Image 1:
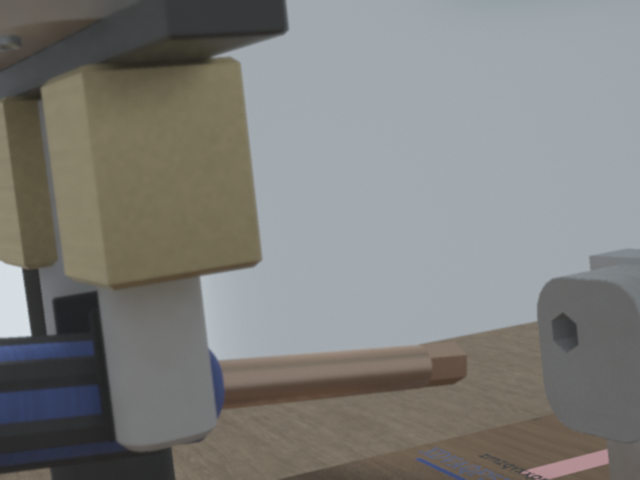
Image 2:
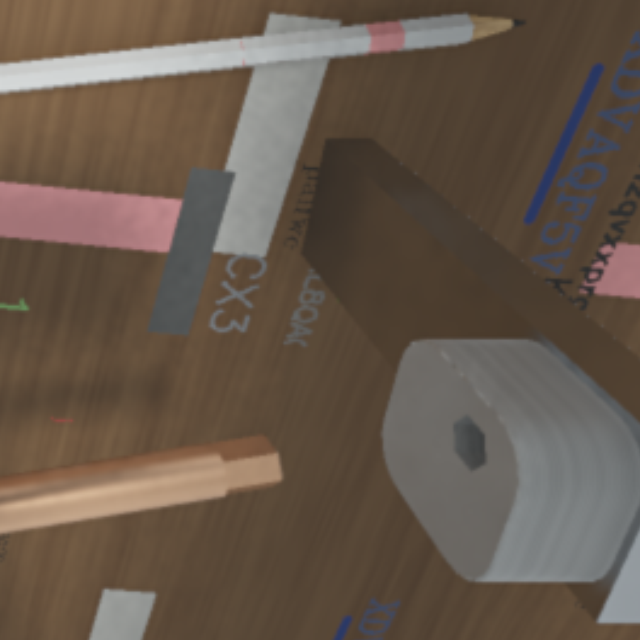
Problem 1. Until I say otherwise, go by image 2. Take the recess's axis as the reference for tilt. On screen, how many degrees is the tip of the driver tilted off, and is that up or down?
8.4°, up

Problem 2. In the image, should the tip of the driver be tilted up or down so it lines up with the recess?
down

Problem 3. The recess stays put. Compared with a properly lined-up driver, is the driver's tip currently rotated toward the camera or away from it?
The tip is rotated 2.6° away from the camera.

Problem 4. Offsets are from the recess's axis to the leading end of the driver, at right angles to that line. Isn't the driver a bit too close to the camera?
No

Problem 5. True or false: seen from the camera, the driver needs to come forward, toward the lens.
True

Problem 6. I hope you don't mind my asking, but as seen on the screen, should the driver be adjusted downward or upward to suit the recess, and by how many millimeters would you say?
Upward, 2.8 mm

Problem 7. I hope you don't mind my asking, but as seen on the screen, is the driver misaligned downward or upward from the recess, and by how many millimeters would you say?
Downward, 2.8 mm

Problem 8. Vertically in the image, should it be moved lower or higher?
Higher
